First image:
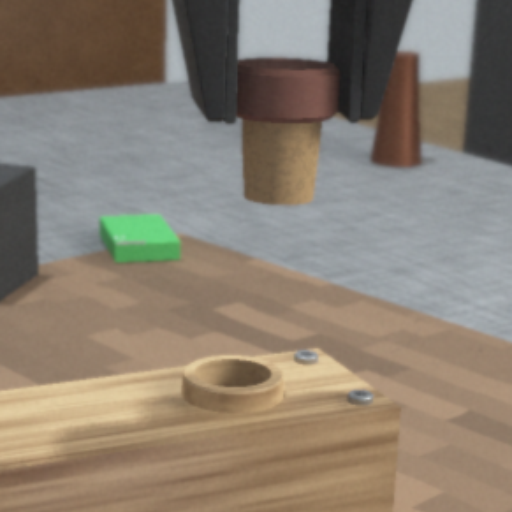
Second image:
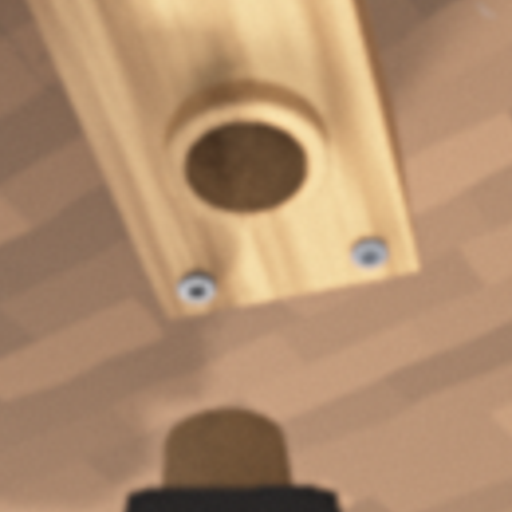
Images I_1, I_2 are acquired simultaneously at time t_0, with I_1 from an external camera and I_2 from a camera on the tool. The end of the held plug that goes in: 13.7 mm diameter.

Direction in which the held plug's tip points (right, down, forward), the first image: [-0.03, 0.94, 0.33]
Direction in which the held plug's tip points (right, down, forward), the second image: [-0.04, -0.68, 0.73]
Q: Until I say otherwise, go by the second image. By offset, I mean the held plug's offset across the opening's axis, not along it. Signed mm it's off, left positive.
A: 3 mm
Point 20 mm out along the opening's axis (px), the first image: [236, 269]
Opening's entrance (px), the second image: [246, 168]
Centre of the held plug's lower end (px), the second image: [224, 445]
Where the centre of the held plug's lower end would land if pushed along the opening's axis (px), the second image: [221, 211]
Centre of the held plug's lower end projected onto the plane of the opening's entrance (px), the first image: [271, 377]
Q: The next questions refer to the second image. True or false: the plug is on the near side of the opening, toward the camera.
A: False
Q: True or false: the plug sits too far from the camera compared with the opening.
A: True
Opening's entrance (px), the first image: [233, 372]
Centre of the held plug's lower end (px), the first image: [278, 197]
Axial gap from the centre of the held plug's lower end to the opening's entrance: 34 mm
